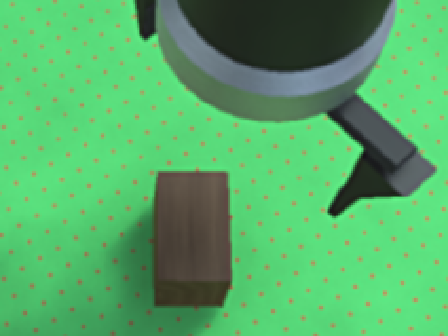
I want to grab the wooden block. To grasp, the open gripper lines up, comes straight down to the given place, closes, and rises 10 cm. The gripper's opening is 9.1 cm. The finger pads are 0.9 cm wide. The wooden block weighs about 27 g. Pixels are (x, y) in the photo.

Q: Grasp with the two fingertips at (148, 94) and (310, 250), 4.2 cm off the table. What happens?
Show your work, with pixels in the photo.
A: Way in: clear.
Between the pads: nothing. They close 0.9 cm short of it.
Answer: The fingers miss it, and close on air.
